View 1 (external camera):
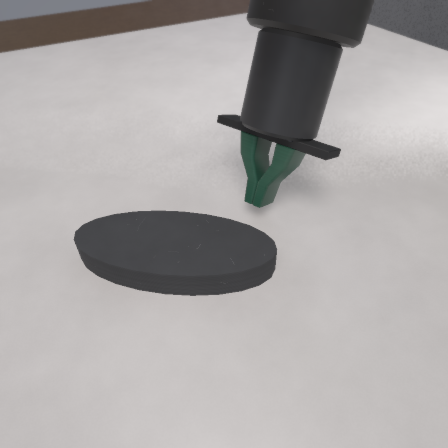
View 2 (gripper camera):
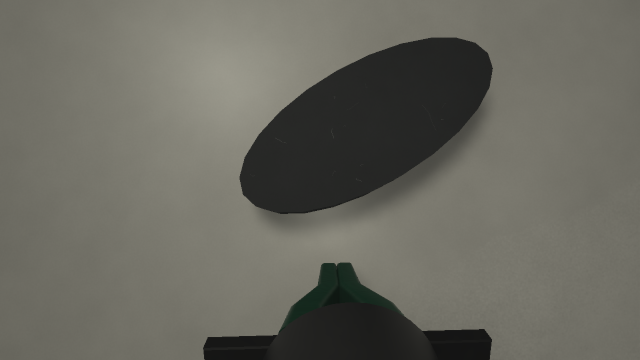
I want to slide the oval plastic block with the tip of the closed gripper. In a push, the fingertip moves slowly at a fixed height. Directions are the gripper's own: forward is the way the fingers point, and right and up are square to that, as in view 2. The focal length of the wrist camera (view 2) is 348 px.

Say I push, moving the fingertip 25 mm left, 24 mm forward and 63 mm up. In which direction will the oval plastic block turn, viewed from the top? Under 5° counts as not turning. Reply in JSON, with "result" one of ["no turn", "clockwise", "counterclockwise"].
{"result": "clockwise"}

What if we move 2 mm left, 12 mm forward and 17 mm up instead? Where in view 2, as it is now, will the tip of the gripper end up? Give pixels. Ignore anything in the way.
(329, 241)

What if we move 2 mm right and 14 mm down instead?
(341, 310)

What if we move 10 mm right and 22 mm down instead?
(357, 324)
